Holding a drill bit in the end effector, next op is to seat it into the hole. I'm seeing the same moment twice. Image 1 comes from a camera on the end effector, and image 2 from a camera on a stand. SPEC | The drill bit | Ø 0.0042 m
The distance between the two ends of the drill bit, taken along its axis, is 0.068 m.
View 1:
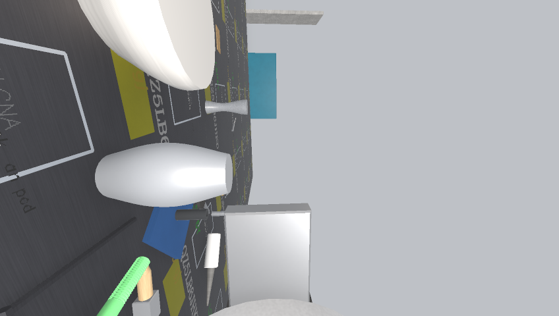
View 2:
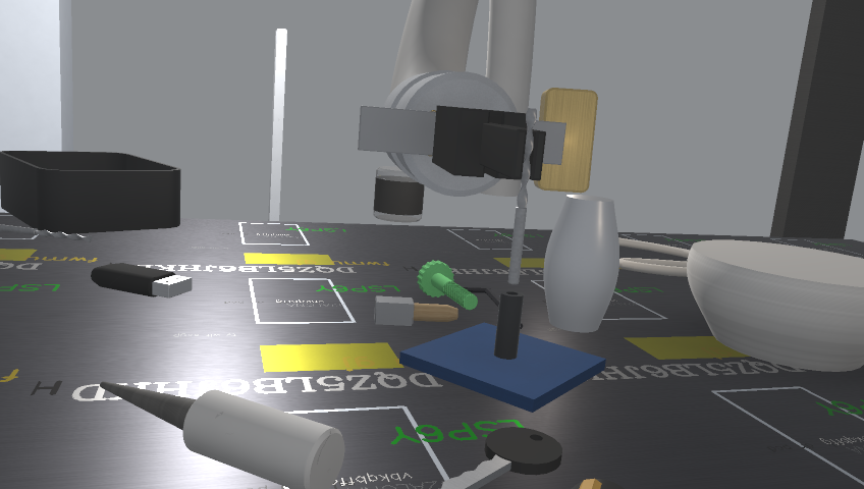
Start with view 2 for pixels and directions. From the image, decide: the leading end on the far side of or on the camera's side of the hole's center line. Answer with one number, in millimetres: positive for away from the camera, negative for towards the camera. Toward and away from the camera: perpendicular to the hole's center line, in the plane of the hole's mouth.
0
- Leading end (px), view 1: (211, 213)
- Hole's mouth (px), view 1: (207, 214)
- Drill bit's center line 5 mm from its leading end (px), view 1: (217, 213)
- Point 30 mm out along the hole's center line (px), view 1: (241, 212)
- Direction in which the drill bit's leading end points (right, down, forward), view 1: [-1.00, 0.01, -0.05]
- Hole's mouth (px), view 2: (512, 293)
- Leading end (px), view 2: (513, 283)
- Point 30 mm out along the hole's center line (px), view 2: (520, 218)
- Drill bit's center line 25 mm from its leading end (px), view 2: (520, 220)
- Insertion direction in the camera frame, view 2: [-0.08, 0.98, 0.19]
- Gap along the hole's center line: 4 mm
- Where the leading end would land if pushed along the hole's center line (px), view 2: (512, 293)
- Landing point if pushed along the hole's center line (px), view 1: (207, 214)
